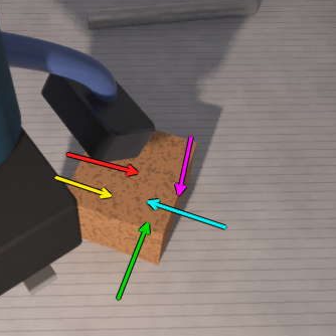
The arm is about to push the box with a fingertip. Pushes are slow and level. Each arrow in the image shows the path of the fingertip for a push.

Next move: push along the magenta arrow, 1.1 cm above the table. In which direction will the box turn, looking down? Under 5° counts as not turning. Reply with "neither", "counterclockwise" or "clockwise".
clockwise
